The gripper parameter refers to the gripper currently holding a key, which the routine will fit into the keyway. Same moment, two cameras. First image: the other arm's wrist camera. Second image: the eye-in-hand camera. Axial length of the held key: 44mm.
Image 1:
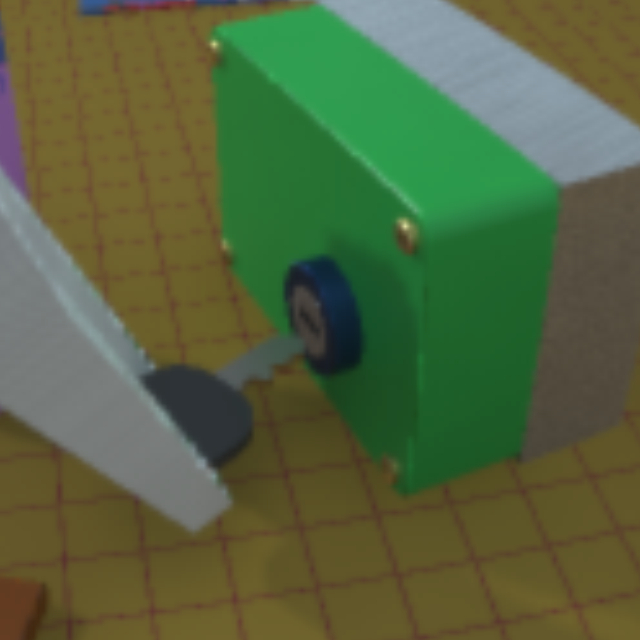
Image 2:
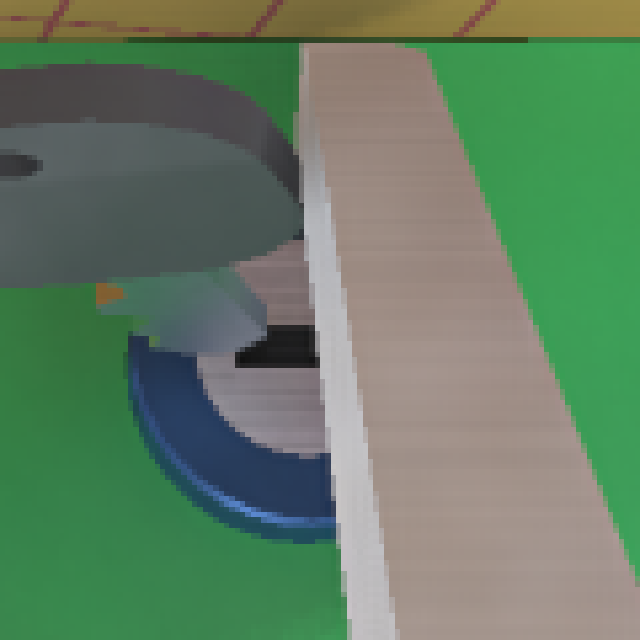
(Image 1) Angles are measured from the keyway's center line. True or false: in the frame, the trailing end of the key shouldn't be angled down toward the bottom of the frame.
True

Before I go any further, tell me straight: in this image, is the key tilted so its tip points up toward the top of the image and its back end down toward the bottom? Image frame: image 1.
Yes

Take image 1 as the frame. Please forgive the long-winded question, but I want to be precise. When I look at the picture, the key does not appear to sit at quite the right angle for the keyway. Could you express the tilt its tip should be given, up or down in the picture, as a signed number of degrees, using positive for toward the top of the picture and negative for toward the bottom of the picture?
-13.5°

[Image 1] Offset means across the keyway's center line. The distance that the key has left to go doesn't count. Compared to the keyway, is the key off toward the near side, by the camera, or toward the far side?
Toward the near side, 5.1 mm.

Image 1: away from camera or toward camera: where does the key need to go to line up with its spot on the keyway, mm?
away from camera, 5.1 mm

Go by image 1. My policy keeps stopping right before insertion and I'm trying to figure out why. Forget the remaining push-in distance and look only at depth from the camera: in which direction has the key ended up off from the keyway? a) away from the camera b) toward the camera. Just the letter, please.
b

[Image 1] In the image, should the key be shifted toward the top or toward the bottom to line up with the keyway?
Toward the top

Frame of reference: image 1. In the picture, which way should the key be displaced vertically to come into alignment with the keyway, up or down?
Up

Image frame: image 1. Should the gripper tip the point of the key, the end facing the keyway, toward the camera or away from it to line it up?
Toward the camera

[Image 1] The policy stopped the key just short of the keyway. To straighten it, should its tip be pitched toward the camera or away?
Its tip should be pitched toward the camera.

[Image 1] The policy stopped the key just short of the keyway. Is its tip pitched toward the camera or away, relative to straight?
Its tip is pitched away from the camera.
